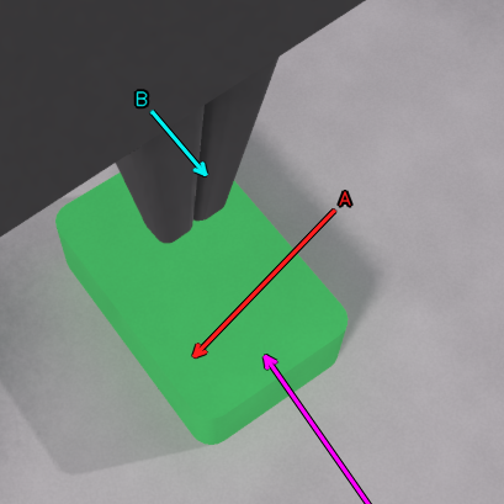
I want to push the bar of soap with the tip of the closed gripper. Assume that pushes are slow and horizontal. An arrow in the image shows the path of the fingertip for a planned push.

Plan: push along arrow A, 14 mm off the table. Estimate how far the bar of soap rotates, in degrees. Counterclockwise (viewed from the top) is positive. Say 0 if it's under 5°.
-45
